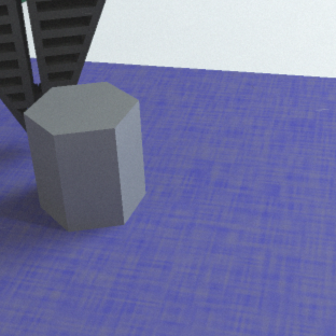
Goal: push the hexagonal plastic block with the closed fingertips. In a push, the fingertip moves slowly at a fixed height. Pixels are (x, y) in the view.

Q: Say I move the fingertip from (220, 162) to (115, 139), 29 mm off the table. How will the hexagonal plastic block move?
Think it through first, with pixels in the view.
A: In the view, it goes mostly left.
The center of mass is at (87, 155). Projected to the push's height, it's at (85, 133).
The push's line passes through the center of mass.
Pushing left, through the center of mass, slides it with almost no turn.
Answer: It slides along with almost no turn.
